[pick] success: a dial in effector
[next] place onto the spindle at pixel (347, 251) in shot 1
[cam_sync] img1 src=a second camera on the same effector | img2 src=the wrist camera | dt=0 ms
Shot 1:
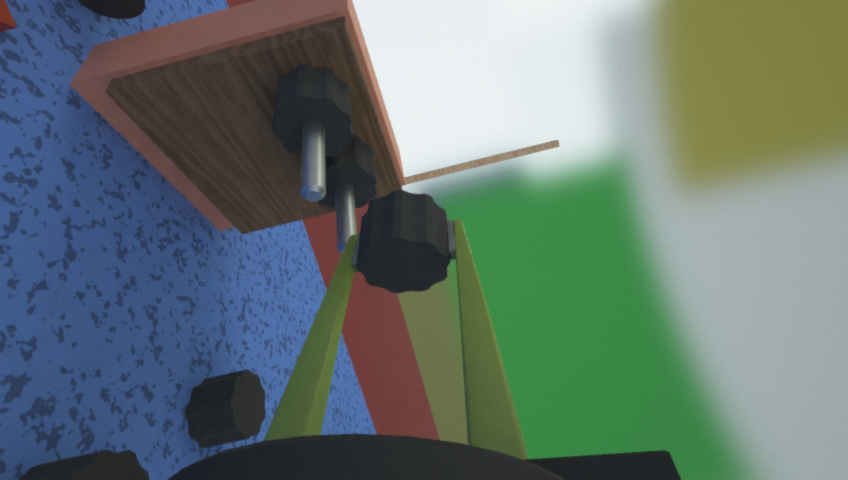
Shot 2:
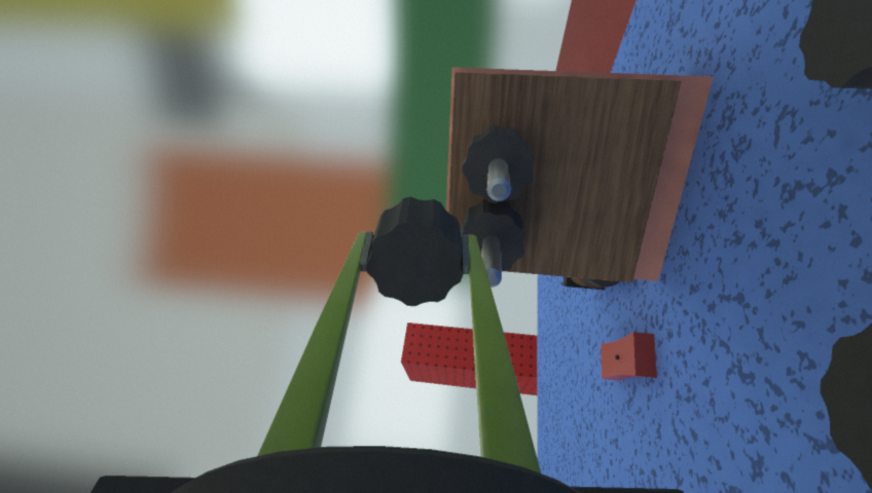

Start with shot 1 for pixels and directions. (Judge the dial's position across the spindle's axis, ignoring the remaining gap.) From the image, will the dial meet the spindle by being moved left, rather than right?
Yes
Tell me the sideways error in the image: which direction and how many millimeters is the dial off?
Right, 21.9 mm
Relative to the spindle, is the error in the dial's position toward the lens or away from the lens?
Toward the lens
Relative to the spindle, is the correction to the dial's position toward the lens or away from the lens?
Away from the lens
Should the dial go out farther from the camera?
Yes
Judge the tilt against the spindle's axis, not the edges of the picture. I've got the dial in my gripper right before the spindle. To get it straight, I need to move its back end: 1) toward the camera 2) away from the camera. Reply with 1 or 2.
2
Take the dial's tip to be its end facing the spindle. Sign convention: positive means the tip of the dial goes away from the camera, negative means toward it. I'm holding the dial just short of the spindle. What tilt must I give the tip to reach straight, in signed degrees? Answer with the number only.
-3
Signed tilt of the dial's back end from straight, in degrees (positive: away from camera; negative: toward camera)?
-3°
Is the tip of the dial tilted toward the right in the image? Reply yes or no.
yes
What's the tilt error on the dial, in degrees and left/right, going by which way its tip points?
8° right
